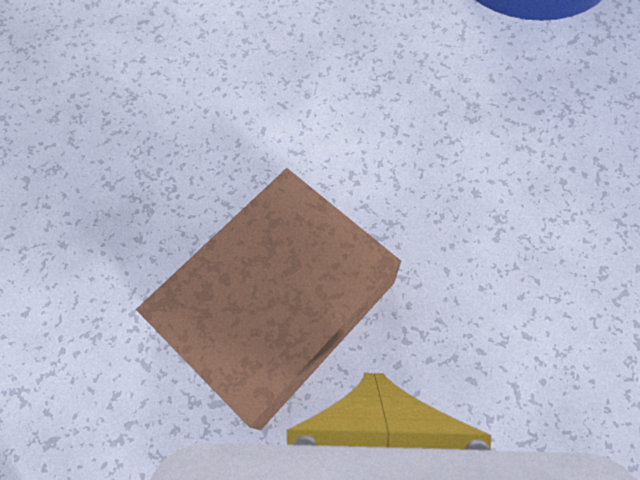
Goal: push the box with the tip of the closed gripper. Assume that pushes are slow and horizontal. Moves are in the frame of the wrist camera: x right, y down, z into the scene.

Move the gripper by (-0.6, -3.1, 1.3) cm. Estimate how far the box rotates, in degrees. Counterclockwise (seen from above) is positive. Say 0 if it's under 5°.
18

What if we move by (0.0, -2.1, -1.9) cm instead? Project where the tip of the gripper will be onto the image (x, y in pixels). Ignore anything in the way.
(379, 325)

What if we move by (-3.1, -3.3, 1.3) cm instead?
(275, 272)
